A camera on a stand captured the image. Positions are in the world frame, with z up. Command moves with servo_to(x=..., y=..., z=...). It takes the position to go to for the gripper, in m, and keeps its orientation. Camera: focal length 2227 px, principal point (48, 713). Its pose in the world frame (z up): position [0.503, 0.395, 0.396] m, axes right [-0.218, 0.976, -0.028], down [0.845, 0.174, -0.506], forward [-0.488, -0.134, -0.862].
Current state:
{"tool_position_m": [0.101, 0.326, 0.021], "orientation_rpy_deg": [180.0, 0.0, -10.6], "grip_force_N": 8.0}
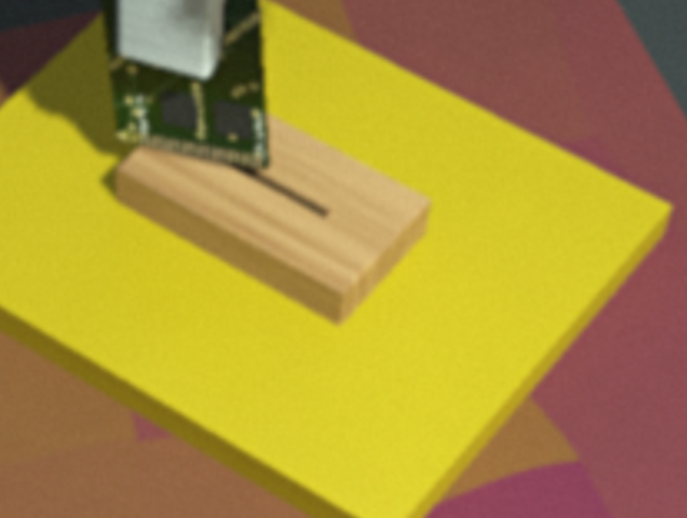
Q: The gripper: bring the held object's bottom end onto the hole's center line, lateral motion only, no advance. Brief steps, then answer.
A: Now at [0.101, 0.326, 0.021]
Move by [0.002, 0.017, 0.000]
x: 0.101 + 0.002 = 0.103
y: 0.326 + 0.017 = 0.343
z: 0.021 + 0.000 = 0.021
So: servo_to(x=0.103, y=0.343, z=0.021)
